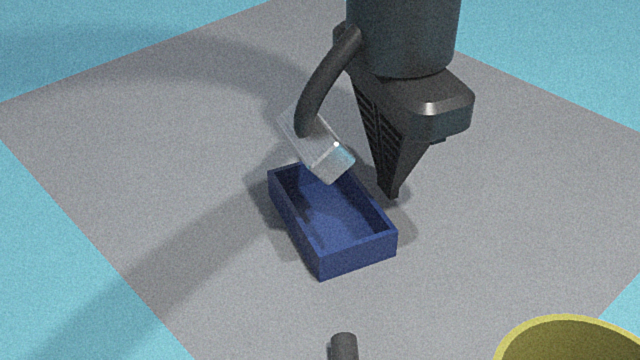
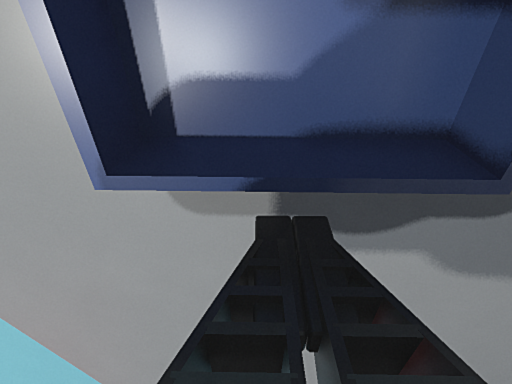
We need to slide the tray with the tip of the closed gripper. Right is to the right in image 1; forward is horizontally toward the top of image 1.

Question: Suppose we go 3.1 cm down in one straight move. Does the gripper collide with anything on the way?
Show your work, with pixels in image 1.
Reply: Path of the gripper's tip: (387, 190) to (384, 221)
Height above the table: 1.5 cm to -1.6 cm
After 1.6 cm, a finger hits the table at (376, 200).
Answer: Yes
